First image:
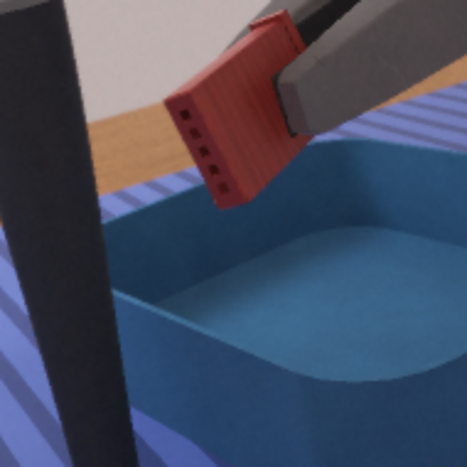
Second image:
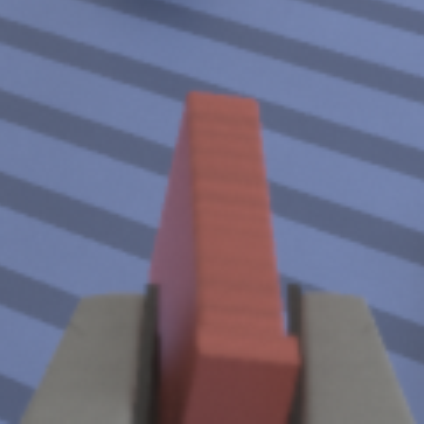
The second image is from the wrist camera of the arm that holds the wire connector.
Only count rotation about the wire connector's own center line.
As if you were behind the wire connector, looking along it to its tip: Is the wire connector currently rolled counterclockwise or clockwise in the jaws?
Clockwise
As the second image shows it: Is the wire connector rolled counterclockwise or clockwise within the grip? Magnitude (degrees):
11.3° clockwise
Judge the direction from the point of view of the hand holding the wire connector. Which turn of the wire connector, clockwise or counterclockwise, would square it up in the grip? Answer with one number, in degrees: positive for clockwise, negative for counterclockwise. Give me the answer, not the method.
-11.3
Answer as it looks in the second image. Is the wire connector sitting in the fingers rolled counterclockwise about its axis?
No
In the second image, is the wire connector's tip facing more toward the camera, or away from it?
Away
